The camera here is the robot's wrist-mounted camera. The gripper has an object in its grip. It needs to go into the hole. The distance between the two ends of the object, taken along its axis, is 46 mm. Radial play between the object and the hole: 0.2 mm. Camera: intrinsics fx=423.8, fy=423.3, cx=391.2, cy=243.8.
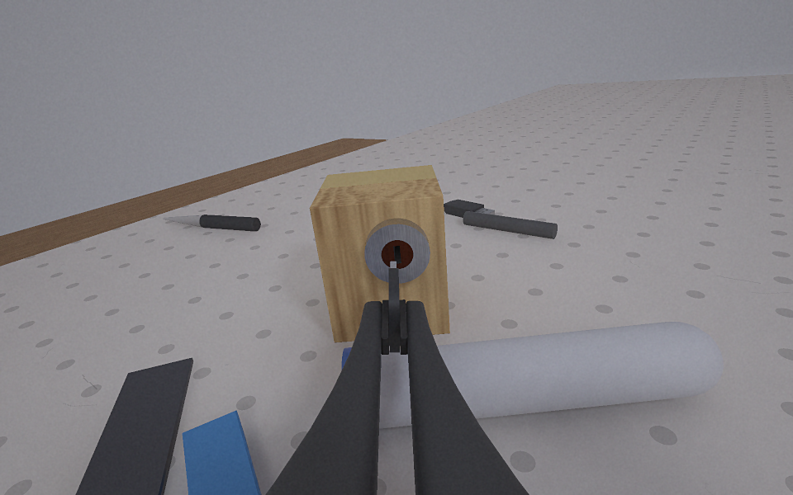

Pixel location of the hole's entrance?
(397, 254)
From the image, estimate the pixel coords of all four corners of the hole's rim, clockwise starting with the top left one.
(393, 246), (399, 245), (401, 263), (395, 263)
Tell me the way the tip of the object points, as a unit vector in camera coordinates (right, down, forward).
[0.00, -0.40, 0.92]
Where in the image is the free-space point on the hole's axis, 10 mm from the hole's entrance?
(397, 265)
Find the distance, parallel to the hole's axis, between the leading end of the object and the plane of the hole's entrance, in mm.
10.0 mm
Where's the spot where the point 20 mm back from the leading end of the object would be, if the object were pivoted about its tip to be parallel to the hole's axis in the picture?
(393, 287)
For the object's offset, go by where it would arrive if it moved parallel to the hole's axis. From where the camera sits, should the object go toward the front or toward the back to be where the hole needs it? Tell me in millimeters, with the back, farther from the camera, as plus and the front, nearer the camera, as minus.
+0.7 mm
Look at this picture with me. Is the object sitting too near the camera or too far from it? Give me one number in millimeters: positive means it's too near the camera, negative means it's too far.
+0.7 mm
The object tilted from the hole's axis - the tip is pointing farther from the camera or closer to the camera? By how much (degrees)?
0°
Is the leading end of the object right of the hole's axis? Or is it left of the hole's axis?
left
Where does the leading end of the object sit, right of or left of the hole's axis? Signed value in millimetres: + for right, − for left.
-1.7
